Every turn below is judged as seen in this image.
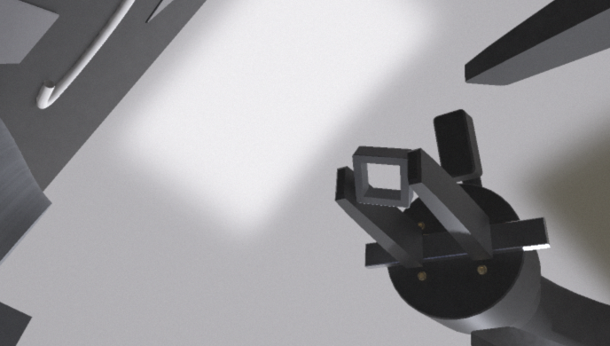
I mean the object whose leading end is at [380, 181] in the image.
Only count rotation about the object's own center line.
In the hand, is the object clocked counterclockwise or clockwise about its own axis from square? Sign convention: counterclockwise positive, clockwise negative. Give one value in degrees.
-18.7

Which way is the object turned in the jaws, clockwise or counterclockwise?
clockwise
